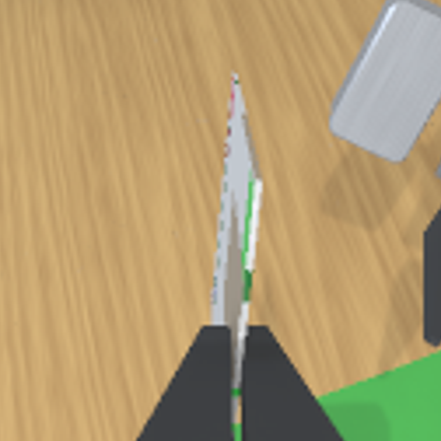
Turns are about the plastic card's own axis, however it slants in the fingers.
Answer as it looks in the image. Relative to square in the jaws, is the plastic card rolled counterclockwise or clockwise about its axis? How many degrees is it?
clockwise, 5°
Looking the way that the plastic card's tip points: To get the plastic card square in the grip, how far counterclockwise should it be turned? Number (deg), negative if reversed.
5
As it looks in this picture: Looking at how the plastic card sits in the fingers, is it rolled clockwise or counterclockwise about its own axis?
clockwise
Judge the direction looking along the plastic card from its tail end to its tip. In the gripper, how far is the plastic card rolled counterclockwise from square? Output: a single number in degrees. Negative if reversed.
-5
